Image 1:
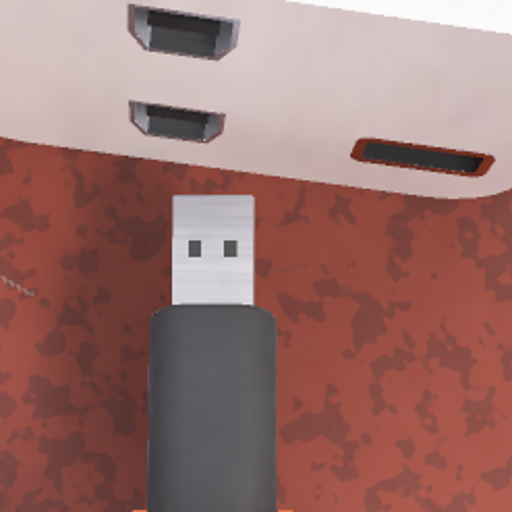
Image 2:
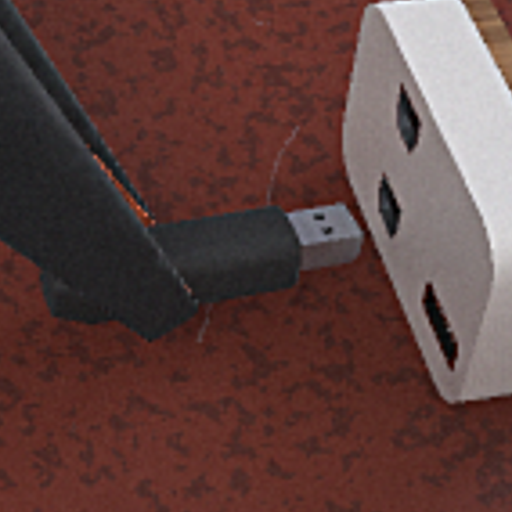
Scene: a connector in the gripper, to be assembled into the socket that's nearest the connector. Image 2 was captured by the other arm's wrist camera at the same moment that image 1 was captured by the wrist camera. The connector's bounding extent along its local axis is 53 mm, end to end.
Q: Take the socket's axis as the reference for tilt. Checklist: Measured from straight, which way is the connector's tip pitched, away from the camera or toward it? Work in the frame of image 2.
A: The tip is pitched 7° away from the camera.

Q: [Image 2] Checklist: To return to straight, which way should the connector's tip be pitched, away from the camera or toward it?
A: The tip should be pitched 7° toward the camera.

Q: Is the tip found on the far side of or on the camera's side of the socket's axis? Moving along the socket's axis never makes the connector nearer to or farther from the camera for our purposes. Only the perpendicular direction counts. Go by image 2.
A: camera's side

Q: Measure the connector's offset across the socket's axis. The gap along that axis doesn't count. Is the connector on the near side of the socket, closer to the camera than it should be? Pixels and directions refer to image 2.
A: Yes

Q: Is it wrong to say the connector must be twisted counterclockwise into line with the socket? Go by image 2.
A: Yes

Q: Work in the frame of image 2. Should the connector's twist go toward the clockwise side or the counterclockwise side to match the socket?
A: clockwise

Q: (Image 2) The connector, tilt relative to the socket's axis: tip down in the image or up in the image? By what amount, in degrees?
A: up, 2°

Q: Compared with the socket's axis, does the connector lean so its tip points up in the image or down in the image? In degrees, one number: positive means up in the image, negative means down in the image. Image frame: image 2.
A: 2
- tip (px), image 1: [214, 208]
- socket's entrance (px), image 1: [176, 123]
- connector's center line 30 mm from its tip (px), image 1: [212, 496]
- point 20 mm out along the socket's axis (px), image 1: [154, 314]
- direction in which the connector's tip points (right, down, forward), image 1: [0.00, -0.99, 0.15]
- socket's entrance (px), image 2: [388, 208]
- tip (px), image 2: [351, 234]
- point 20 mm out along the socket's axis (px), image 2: [276, 223]
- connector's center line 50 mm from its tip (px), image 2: [69, 283]
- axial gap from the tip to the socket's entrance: 8 mm
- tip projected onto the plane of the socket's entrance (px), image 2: [398, 227]
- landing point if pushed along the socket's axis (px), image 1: [223, 128]

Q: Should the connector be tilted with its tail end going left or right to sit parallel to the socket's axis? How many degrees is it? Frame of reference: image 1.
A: left, 6°

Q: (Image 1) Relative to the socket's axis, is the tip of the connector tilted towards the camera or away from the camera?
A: away

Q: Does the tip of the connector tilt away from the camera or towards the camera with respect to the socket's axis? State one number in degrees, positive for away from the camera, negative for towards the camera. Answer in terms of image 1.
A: 4
